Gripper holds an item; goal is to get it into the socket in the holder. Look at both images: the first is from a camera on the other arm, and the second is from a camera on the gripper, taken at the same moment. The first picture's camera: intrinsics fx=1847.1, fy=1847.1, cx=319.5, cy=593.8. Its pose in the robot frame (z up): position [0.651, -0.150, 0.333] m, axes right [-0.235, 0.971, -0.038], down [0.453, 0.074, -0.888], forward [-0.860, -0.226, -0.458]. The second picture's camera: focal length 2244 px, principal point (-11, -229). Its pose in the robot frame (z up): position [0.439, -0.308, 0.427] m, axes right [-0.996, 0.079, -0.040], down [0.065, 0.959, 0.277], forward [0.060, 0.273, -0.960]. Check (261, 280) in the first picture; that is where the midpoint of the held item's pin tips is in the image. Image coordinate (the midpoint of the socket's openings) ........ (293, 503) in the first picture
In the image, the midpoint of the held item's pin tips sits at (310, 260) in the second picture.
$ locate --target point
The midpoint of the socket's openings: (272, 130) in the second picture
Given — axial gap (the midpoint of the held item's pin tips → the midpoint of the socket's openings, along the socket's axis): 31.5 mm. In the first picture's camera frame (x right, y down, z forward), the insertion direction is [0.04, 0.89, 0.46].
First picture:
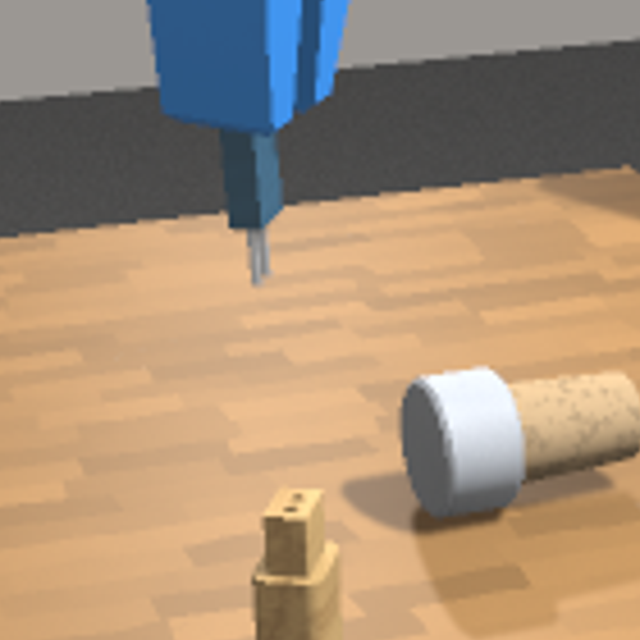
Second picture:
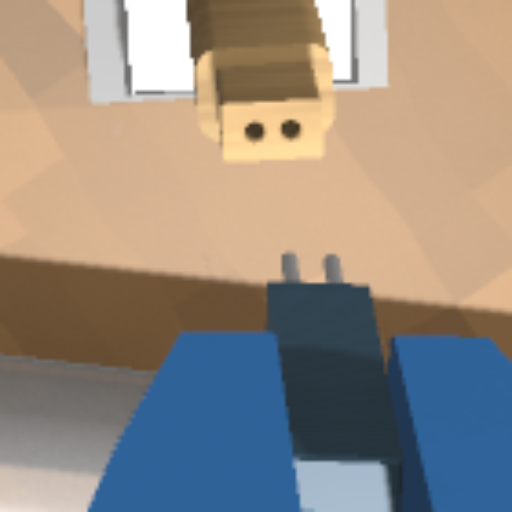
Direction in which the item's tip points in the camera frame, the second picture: [0.07, -0.25, 0.96]
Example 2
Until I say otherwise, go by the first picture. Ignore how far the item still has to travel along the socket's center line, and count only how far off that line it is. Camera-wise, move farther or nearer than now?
Nearer
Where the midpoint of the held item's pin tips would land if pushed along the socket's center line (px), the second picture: (278, 102)
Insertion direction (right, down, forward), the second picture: [0.04, -0.28, 0.96]
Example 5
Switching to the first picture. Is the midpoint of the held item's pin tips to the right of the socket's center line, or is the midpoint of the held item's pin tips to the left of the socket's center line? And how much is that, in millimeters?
Left, 3 mm
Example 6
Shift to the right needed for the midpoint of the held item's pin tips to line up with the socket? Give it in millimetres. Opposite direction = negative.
3
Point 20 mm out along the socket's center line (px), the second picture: (290, 228)
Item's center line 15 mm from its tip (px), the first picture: (251, 167)
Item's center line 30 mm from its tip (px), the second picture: (338, 457)
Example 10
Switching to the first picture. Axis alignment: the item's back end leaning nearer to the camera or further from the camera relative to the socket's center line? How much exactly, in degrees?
Nearer, 1.2 deg
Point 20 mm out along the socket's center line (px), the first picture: (286, 366)
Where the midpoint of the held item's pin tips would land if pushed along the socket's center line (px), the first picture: (273, 499)
